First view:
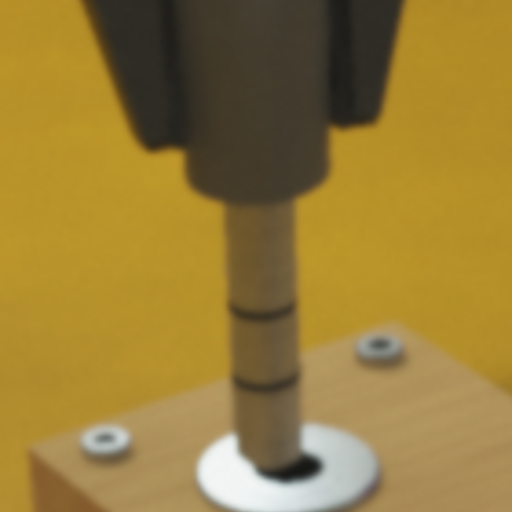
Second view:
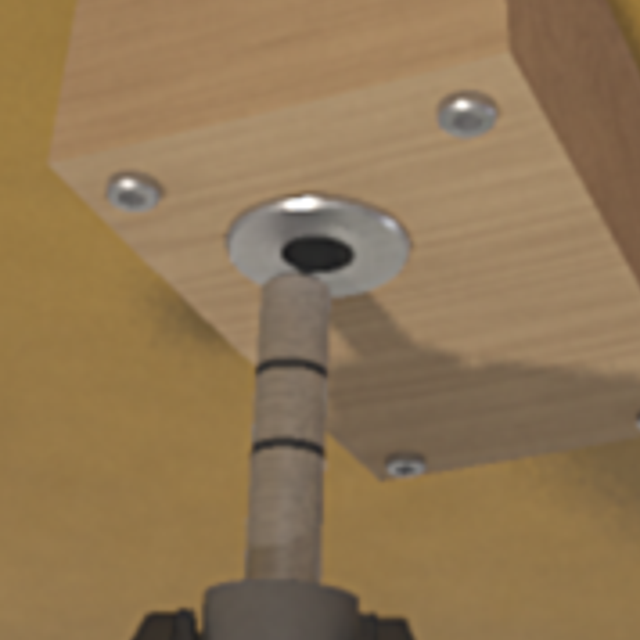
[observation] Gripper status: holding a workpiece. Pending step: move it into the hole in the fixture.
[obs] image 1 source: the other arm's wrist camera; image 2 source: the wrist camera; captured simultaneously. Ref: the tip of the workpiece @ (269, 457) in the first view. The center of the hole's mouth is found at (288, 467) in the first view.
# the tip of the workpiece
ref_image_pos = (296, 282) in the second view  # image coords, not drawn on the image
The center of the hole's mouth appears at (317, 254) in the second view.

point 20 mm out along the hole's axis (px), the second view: (310, 454)
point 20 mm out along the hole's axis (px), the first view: (280, 275)
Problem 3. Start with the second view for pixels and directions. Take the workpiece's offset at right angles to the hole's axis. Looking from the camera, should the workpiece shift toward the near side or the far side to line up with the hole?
Near side
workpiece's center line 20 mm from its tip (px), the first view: (261, 269)
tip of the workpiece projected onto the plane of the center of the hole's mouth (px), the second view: (297, 262)
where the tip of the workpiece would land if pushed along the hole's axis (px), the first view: (269, 477)
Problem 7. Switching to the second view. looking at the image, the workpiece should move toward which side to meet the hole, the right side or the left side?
the right side
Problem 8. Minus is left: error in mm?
-2 mm
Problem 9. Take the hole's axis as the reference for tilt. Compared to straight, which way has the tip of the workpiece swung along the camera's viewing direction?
Toward the camera
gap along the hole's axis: 2 mm
